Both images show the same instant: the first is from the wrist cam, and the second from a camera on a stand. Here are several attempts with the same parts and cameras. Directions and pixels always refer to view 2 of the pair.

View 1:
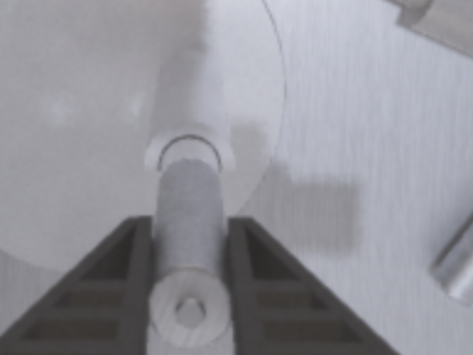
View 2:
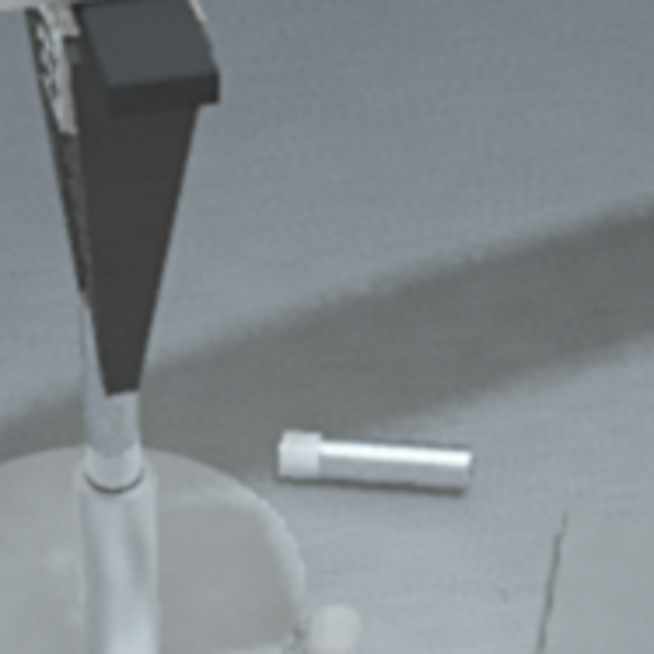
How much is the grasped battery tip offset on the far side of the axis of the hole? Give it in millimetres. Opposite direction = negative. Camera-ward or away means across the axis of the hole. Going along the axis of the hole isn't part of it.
0

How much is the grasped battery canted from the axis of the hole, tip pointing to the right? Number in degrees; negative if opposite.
0.0

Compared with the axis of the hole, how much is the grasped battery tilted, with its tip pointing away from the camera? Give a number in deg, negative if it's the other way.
0.0

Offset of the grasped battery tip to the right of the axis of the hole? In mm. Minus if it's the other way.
0

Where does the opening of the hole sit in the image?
(114, 474)

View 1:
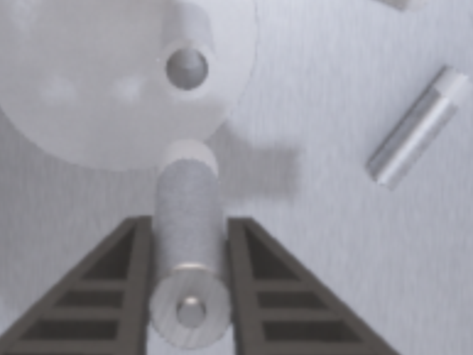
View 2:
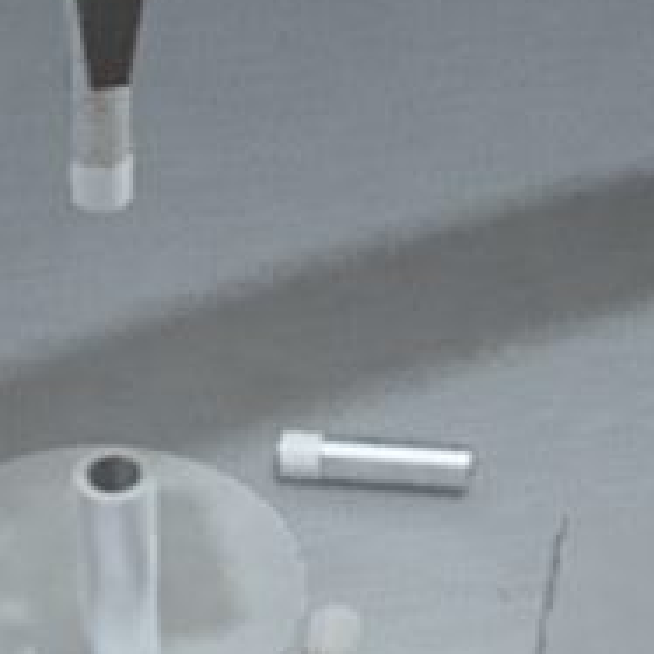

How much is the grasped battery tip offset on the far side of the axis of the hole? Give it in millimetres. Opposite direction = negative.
0

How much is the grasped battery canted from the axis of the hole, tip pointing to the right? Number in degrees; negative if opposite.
-0.1

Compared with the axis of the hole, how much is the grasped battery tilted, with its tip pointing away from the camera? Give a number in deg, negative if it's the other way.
0.4

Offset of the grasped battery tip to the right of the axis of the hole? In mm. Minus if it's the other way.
0

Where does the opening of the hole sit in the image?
(114, 474)

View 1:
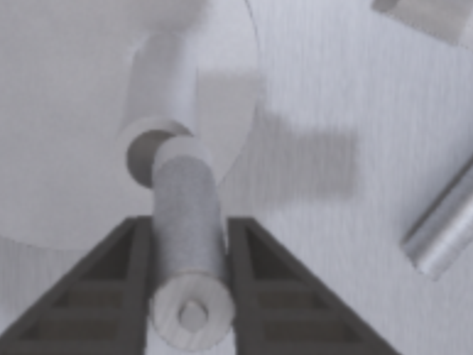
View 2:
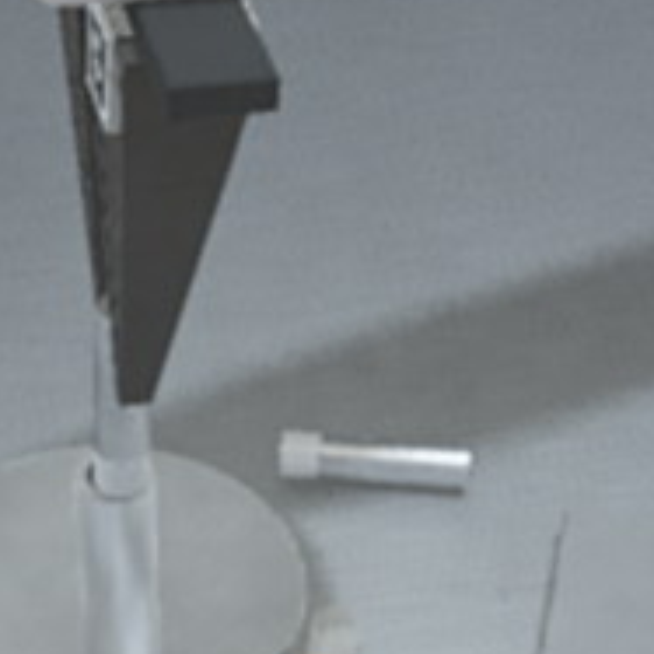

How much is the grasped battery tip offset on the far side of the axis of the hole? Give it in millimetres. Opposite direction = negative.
-5

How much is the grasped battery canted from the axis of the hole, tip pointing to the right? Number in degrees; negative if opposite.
-2.5

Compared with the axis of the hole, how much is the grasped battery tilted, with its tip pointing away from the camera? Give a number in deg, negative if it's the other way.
1.5

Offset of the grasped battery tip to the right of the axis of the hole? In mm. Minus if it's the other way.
1

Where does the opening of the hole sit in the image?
(114, 474)

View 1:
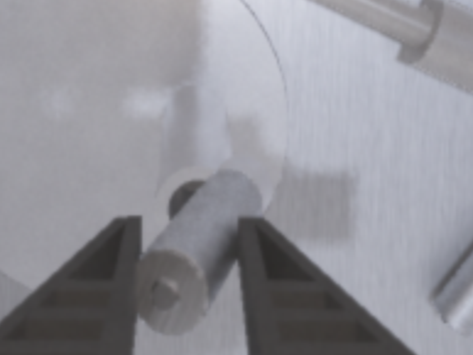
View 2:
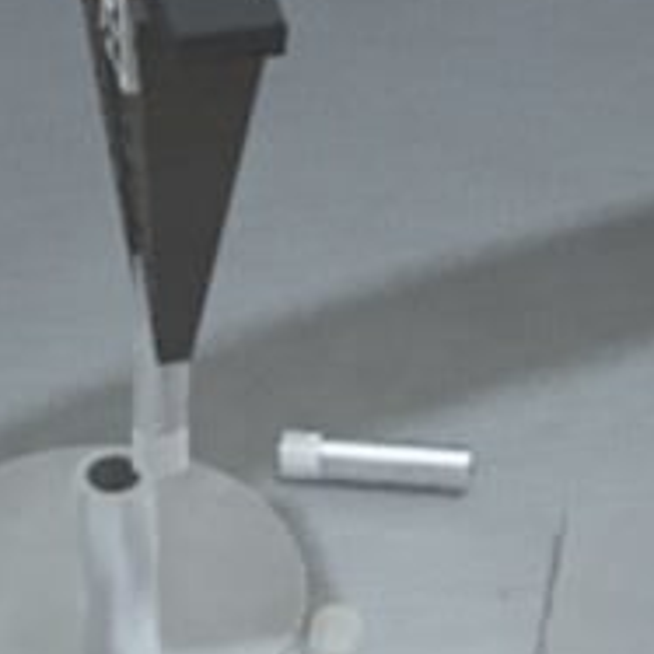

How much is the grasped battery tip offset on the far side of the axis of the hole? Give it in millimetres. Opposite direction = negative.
-6

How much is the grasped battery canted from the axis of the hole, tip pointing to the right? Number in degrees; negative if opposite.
-2.6

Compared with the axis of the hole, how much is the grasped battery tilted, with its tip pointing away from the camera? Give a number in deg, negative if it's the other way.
-17.0

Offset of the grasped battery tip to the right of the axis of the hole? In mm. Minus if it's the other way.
9

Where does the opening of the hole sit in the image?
(114, 474)

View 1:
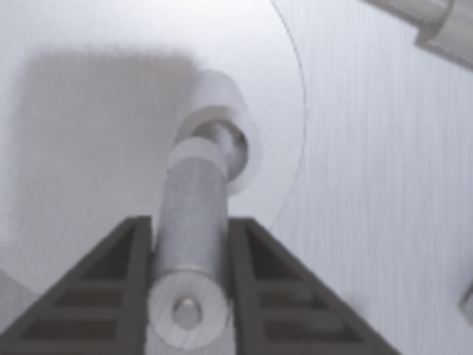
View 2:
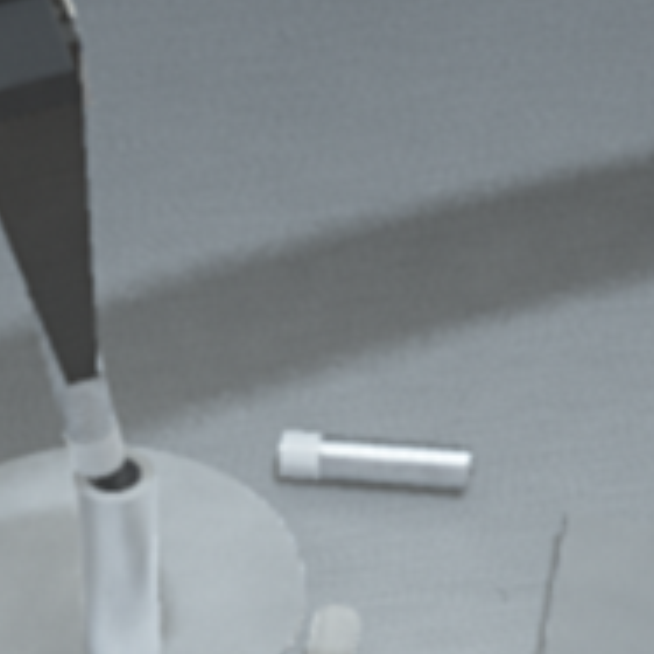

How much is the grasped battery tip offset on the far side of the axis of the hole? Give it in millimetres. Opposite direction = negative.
3

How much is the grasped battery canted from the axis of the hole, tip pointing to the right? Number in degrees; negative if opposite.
8.9

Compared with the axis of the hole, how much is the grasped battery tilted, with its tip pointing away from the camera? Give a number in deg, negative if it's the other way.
-0.8

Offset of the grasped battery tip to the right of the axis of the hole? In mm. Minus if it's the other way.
-3

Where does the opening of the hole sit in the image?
(114, 474)

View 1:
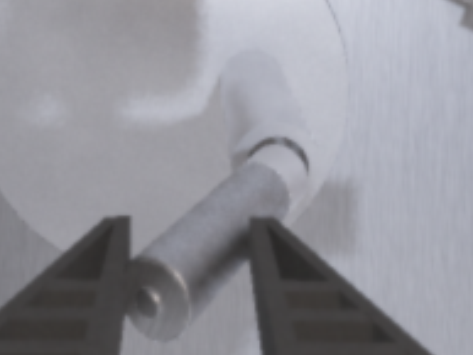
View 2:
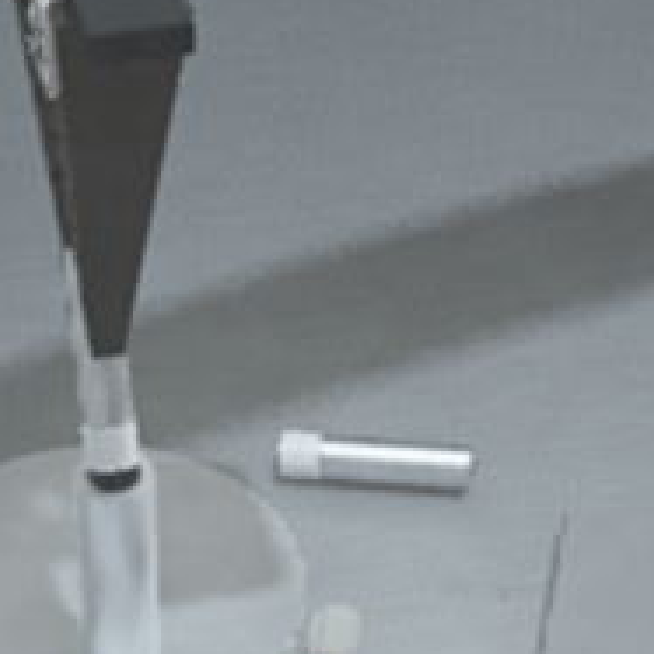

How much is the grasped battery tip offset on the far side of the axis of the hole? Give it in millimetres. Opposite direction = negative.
0

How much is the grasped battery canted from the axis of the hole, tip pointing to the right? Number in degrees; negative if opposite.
4.6

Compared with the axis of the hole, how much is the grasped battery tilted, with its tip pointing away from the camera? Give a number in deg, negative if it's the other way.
-27.3

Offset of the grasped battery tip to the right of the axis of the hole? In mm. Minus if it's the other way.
0

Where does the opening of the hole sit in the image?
(114, 474)
